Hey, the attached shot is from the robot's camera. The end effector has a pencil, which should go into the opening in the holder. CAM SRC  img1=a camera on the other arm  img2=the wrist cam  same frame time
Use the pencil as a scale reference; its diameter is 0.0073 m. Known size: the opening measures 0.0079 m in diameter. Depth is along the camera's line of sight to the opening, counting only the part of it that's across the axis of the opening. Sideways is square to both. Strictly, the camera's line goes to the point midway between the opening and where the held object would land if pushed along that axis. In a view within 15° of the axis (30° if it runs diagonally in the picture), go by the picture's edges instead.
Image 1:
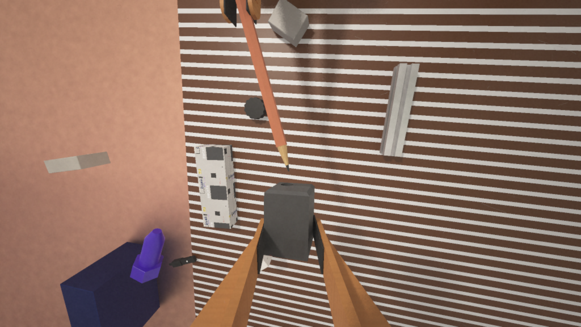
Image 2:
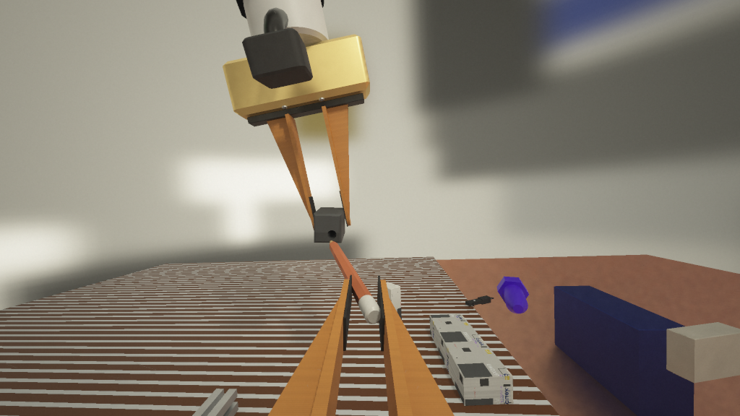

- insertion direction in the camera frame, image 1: [-0.02, 0.99, 0.10]
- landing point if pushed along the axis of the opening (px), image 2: (331, 237)
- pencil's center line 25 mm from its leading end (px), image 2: (335, 248)
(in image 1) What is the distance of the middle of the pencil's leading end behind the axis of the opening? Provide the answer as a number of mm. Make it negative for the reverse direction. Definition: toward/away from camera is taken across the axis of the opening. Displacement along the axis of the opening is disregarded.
3.0
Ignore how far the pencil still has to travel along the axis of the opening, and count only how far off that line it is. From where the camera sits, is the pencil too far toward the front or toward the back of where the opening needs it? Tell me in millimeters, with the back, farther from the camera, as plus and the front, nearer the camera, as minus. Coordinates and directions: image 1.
+3.0 mm
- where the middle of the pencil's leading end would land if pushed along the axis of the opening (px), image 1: (288, 183)
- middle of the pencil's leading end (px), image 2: (330, 240)
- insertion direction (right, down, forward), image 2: [-0.01, -0.18, 0.98]
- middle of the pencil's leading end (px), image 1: (288, 171)
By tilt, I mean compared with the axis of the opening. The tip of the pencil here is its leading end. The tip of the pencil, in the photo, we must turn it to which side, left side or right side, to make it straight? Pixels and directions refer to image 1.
left
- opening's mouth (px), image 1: (287, 184)
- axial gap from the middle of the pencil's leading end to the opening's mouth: 7.8 mm
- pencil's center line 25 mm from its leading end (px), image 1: (278, 132)
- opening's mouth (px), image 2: (331, 234)
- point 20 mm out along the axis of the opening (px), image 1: (287, 152)
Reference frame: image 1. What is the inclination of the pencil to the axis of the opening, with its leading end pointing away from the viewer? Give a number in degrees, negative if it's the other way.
-1
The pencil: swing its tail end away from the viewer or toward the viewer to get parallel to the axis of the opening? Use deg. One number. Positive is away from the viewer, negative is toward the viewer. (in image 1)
-1
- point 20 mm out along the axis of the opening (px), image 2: (328, 241)
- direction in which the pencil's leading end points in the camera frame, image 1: [0.26, 0.96, 0.08]
